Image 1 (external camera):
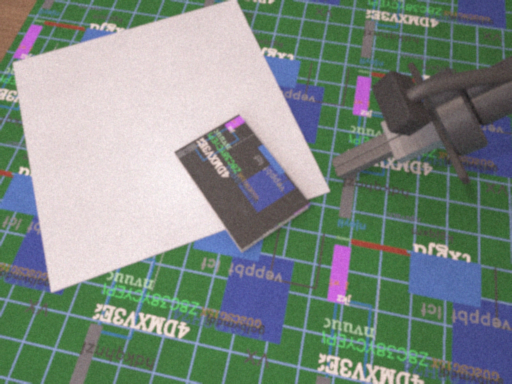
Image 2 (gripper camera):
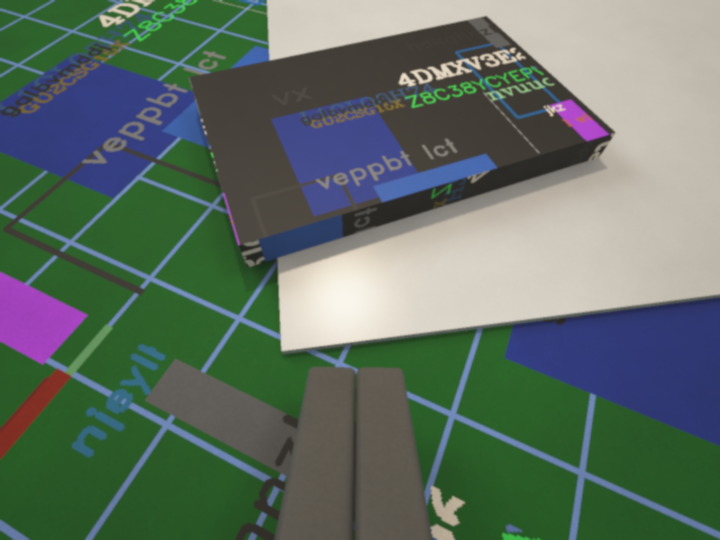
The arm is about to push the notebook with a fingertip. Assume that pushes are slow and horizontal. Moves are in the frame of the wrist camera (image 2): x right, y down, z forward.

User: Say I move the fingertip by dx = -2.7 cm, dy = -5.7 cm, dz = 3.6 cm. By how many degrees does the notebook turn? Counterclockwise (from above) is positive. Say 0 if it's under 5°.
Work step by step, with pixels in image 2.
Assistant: The push goes from (355, 391) to (277, 188).
In image 2, it goes mostly up.
The center of mass is at (390, 116).
The push's line passes left of the center of mass.
Pushing up, left of the center of mass, turns it clockwise.
Answer: -14
